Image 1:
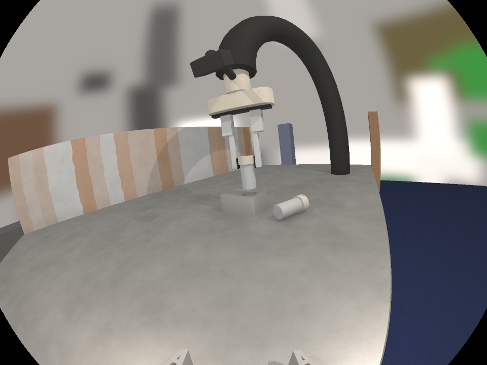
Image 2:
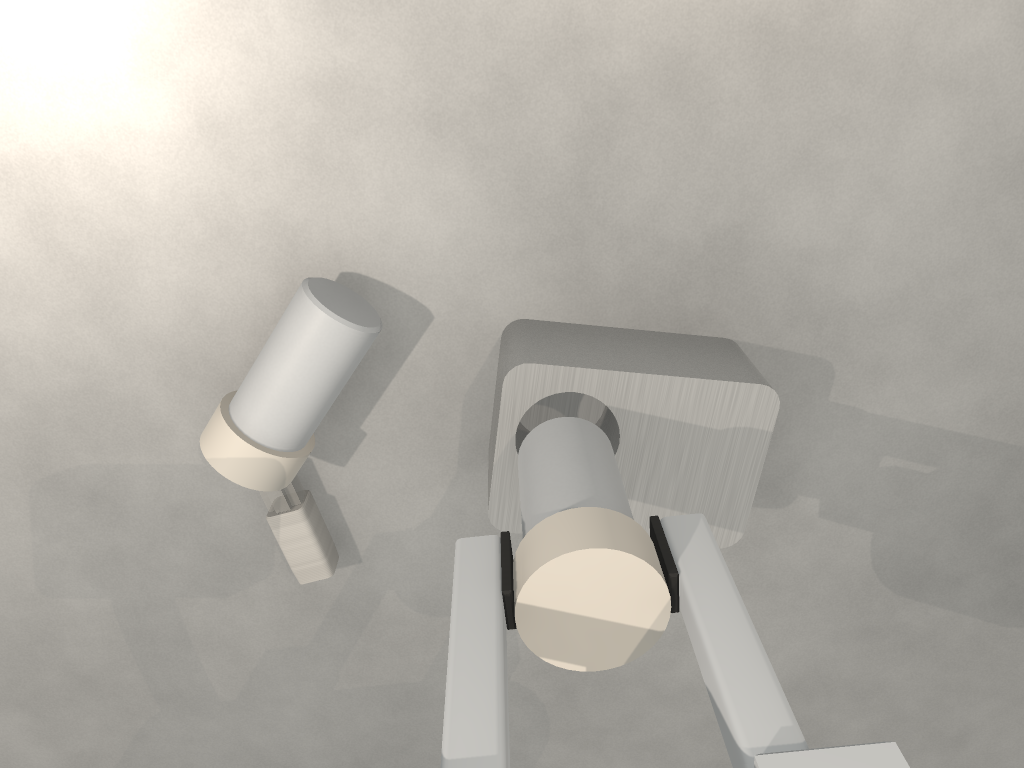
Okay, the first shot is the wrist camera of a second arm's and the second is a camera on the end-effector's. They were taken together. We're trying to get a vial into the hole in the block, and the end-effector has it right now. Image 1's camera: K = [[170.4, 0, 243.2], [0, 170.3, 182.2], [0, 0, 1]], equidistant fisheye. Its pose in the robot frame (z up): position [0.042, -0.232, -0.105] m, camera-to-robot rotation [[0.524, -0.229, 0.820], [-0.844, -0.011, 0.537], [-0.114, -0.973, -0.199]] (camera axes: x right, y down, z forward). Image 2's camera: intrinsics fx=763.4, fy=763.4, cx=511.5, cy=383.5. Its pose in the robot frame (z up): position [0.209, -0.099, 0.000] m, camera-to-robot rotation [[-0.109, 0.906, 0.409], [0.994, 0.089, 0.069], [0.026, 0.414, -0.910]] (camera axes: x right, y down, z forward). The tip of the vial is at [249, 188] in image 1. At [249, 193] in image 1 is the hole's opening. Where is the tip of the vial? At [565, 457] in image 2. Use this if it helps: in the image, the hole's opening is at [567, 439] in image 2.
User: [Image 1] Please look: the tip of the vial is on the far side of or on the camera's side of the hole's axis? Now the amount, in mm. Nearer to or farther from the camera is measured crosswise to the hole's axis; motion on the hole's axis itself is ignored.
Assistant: camera's side, 1.1 mm
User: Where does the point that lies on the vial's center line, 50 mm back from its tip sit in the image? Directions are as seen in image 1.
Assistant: [246, 162]
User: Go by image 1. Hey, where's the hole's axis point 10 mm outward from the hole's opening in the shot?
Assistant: [249, 188]
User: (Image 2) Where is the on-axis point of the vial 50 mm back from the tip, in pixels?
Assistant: [586, 575]
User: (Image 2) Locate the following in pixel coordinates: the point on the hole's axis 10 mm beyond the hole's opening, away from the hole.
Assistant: [570, 456]
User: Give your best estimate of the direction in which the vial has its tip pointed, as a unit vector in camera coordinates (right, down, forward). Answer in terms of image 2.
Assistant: [-0.03, -0.41, 0.91]
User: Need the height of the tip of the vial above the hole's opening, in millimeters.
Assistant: 11.1 mm
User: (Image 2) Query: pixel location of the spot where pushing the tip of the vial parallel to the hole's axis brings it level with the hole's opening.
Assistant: [561, 438]
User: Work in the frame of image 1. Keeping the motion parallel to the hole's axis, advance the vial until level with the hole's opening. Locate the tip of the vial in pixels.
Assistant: [250, 194]
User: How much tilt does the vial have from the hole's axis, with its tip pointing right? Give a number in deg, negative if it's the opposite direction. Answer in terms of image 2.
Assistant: 0
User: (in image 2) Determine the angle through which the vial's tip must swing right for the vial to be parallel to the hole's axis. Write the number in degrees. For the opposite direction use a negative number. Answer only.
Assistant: 0
